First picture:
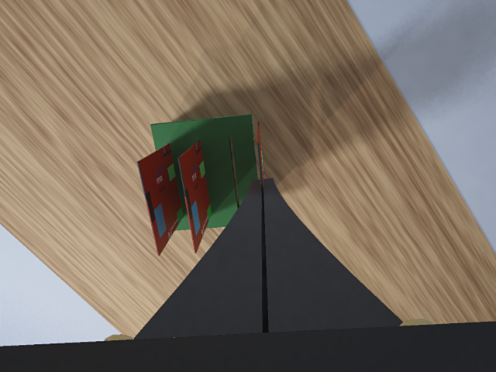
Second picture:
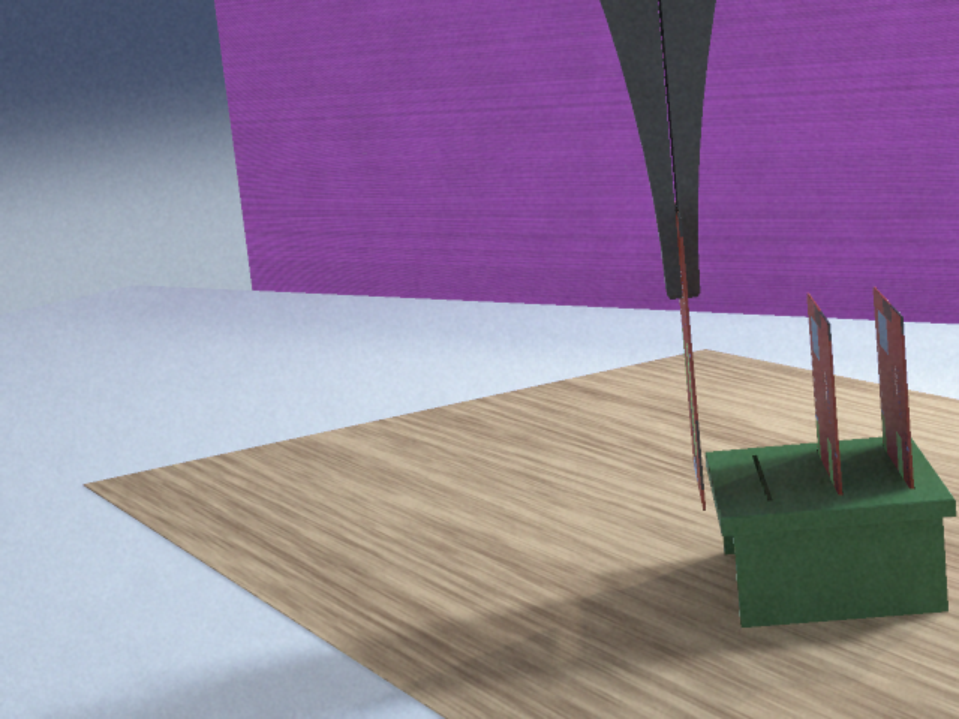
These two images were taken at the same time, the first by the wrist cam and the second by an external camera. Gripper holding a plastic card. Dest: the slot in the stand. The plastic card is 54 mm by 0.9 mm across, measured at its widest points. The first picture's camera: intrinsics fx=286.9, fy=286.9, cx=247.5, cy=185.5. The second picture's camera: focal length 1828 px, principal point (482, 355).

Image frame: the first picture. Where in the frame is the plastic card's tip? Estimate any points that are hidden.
(262, 161)
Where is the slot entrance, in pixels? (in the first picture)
(234, 177)
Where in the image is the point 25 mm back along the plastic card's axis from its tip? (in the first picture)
(262, 171)
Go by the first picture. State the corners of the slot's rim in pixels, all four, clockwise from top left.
(229, 138), (231, 138), (240, 212), (238, 212)
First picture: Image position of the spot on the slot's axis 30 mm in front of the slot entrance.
(230, 191)
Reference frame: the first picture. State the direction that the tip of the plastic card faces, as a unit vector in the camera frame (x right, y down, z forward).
[0.04, -0.31, 0.95]
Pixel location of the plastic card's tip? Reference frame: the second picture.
(699, 486)
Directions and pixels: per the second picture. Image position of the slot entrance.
(761, 477)
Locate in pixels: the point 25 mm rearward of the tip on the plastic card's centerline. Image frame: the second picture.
(692, 406)
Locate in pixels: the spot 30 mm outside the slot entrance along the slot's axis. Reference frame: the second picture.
(754, 382)
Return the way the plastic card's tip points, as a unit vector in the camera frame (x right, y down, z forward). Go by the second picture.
[0.10, 0.98, 0.19]
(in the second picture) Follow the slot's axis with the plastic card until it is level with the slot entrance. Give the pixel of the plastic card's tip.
(699, 490)
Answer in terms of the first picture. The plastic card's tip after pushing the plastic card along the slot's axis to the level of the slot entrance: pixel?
(262, 161)
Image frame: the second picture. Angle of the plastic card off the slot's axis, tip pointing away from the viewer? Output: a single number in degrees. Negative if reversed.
0.0
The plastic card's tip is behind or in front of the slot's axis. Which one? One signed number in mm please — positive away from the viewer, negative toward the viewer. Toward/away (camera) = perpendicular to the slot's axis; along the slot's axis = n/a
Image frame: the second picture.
-10
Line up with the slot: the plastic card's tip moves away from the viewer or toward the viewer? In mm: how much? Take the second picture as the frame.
away, 10 mm
